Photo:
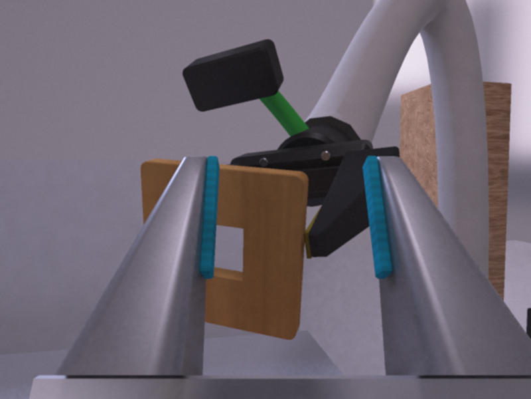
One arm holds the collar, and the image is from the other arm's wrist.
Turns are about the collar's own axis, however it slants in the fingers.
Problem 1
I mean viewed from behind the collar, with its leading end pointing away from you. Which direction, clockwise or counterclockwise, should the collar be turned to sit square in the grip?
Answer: clockwise

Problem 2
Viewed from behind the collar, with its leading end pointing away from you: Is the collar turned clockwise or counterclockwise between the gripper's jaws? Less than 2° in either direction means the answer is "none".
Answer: counterclockwise

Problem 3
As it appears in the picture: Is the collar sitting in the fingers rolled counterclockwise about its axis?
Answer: no
